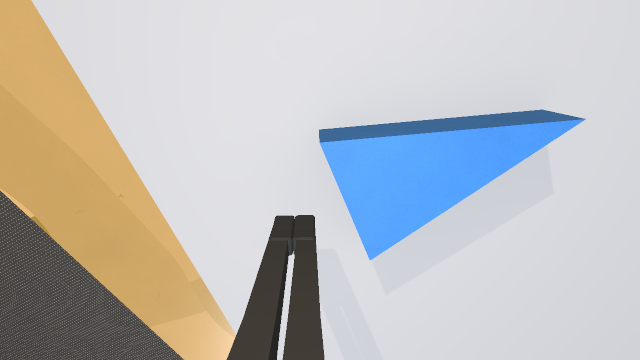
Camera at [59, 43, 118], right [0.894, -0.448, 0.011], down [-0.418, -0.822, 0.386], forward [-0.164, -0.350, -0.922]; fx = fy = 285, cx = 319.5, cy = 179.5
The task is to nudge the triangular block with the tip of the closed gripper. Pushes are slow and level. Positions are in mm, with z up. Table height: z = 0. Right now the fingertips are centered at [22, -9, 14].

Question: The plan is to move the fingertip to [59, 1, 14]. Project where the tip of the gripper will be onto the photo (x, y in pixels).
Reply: [366, 164]

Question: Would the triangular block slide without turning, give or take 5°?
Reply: No
